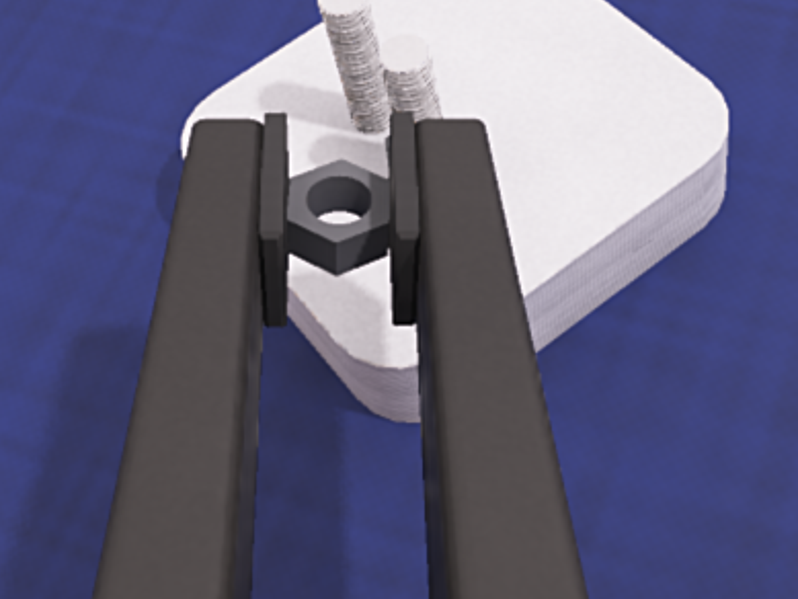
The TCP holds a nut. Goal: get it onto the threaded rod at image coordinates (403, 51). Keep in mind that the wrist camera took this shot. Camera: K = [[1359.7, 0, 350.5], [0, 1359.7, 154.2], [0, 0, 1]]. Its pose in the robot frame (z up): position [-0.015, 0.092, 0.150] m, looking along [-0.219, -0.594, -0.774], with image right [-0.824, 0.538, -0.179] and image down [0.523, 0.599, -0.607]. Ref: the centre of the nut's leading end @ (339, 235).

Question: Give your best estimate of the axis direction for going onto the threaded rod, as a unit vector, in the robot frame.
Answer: [0.00, 0.00, -1.00]

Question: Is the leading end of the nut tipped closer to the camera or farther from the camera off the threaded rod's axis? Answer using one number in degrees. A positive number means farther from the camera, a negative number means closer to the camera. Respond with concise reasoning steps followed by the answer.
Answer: If it were straight, the nut would be seen about 36° from end-on
It's seen about 42° from end-on
Its back end leans 42 - 36 = 6° farther from the camera, so its leading end points closer to the camera
=> -6

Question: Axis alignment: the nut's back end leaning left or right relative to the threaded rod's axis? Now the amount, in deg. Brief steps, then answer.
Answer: Leading end at (339, 235)
10 mm back along its center line: (339, 162)
If it were straight, that would be at (318, 174)
The difference has a component of 22.2 px right
At about 10.85 px/mm, that's 22.2 / 10.85 = 2.0 mm
Its back end leans asin(2.0 / 10) = 12° that way, so its leading end points left
=> Right, 12°

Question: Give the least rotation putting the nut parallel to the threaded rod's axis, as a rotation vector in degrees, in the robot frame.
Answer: [-1, 13, 0]

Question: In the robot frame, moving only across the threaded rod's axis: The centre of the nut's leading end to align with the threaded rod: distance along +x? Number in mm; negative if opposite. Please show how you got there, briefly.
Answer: Move right ≈ 11.5 mm, along [-0.93, 0.38, 0.00]
Move farther from the camera ≈ 26.1 mm, along [-0.38, -0.93, 0.00]
x: 11.5 × -0.93 + 26.1 × -0.38 = -20.6 mm
=> -20.6

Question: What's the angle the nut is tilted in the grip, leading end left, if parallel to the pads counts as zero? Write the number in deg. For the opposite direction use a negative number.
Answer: 0

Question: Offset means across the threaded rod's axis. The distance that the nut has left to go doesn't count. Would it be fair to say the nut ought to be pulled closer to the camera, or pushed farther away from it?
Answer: pushed

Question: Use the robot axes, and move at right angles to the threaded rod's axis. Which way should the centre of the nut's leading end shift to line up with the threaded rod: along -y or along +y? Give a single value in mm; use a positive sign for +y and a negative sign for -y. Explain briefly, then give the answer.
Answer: Move right ≈ 11.5 mm, along [-0.93, 0.38, 0.00]
Move farther from the camera ≈ 26.1 mm, along [-0.38, -0.93, 0.00]
y: 11.5 × 0.38 + 26.1 × -0.93 = -19.9 mm
=> -19.9

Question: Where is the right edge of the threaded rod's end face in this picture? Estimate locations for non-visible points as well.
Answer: (428, 44)

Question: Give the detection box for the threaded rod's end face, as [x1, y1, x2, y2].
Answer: [378, 32, 428, 70]

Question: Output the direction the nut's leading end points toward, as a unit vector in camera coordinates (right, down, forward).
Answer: [0.00, 0.72, 0.70]

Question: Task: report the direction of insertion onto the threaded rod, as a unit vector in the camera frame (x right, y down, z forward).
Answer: [0.18, 0.61, 0.77]

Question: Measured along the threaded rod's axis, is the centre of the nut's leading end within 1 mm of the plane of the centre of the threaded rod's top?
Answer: No

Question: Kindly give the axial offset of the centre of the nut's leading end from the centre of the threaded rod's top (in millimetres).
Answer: 5.2 mm

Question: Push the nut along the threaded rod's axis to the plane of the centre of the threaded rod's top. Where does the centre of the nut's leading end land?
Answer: (348, 264)

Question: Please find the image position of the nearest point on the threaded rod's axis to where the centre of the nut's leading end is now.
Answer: (396, 20)

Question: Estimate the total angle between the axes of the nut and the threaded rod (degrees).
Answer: 13°
